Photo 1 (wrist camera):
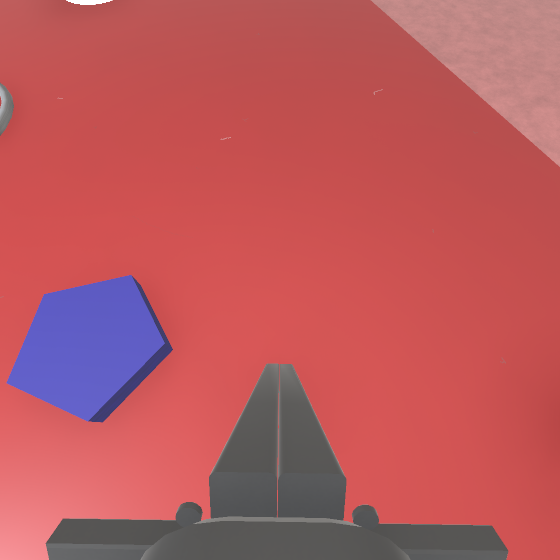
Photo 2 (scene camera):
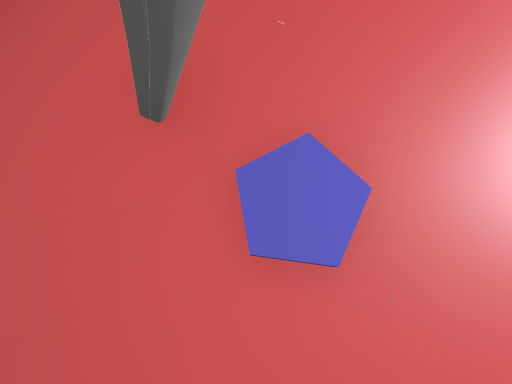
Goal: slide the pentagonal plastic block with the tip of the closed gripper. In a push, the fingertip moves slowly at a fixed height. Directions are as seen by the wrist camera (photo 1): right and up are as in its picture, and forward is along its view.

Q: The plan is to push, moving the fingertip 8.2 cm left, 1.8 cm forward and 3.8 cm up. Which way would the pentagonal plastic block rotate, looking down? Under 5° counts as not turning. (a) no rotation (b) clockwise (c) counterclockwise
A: c
